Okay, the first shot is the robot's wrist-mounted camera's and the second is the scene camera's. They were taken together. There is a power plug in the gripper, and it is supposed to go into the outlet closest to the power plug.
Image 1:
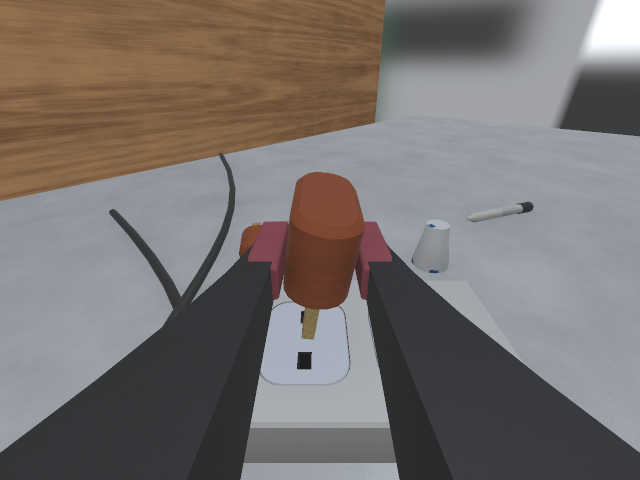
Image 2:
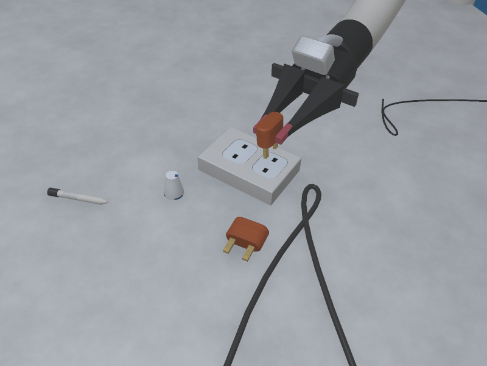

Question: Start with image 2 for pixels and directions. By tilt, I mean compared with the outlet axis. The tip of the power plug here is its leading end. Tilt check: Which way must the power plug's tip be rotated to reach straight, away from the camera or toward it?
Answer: The tip must be rotated 5° away from the camera.
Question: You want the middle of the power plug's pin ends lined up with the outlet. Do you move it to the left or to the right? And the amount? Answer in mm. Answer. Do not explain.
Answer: right, 0.5 mm
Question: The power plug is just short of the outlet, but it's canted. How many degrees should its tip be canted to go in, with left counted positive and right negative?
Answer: +6°
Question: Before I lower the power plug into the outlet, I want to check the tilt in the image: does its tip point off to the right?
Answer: Yes
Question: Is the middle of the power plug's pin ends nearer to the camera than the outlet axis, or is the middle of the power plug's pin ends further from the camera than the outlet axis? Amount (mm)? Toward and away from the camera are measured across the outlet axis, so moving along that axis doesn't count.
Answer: further, 2.8 mm
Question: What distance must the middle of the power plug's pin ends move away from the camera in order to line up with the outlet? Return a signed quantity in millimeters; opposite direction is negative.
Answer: -2.8
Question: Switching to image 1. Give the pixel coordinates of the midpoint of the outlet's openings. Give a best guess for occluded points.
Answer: (305, 336)
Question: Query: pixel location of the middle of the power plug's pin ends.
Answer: (308, 308)
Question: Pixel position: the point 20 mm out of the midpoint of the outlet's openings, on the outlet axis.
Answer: (304, 298)
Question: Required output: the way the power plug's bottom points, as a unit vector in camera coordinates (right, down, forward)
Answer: [-0.14, 0.84, 0.52]
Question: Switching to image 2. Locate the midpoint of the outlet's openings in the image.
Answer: (270, 165)
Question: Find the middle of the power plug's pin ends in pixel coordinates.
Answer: (270, 152)
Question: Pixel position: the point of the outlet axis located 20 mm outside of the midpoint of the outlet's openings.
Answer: (271, 152)
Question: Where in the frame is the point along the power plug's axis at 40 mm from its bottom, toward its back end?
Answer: (269, 123)
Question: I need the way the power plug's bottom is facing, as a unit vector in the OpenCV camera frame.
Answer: [0.08, 0.76, 0.65]
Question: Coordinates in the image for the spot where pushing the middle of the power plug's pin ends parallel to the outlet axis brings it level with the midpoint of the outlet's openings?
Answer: (269, 163)
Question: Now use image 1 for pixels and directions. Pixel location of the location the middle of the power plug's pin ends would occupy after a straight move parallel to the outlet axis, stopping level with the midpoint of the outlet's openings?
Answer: (309, 341)
